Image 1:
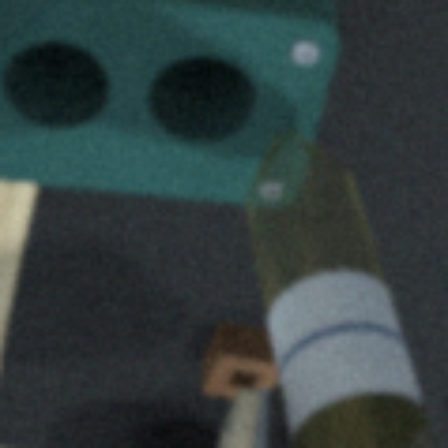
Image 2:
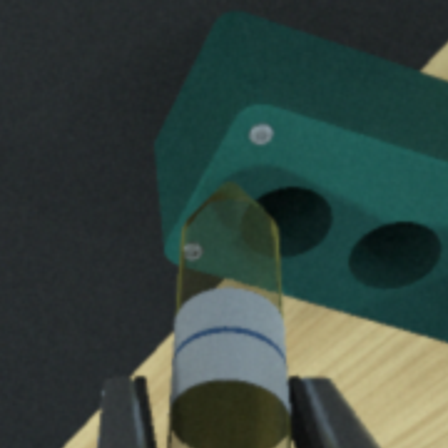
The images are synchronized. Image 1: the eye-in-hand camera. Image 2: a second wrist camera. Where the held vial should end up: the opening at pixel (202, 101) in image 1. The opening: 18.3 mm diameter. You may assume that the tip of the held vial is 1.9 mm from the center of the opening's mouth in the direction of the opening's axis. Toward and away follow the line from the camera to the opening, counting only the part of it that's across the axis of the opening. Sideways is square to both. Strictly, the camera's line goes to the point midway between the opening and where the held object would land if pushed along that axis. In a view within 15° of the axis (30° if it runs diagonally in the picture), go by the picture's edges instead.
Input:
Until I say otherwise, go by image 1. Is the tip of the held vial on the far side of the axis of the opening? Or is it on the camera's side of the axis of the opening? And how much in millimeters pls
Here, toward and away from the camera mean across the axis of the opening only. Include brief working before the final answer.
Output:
Image 1: tip at (285, 138), opening at (202, 101)
Image 2: tip at (229, 191), opening at (286, 223)
Let g be the gap along the axis, d the offset away from image 1's camera, and s the offset to the right in image 1
s ≈ 14.2 mm
In image 1 it looks 5.7 mm out along the axis: 0.59 g + 0.81 d - 0.06 s = 5.7
In image 2 it looks -9.0 mm out along the axis: 0.63 g - 0.67 d - 0.39 s = -9.0
Solving: g = 1.8 mm, d = 6.8 mm
Answer: 6.8 mm to the far side

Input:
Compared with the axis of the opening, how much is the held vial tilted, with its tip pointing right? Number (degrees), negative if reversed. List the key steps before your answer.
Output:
Tip at (285, 138)
50 mm back along its center line: (343, 367)
If it were straight, that would be at (300, 371)
The difference has a component of 43.9 px right
At about 7.43 px/mm, that's 43.9 / 7.43 = 5.9 mm
Its back end leans asin(5.9 / 50) = 7° that way, so its tip points left
Answer: -7

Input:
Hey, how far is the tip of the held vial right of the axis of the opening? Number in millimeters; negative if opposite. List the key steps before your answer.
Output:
Tip at (285, 138), opening at (202, 101)
Gap along the axis ≈ 1.9 mm
Pushed straight in, it lands at (285, 132)
Its miss has a component of 83.4 px right
Scale that way ≈ 5.87 px/mm
Offset = 83.4 / 5.87 = 14.2 mm
Answer: 14.2
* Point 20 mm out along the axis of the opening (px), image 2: (303, 288)
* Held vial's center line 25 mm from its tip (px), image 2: (228, 270)
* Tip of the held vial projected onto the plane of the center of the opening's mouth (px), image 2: (228, 185)

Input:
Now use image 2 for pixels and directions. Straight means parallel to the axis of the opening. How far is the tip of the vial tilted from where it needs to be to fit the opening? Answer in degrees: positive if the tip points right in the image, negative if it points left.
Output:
+6°
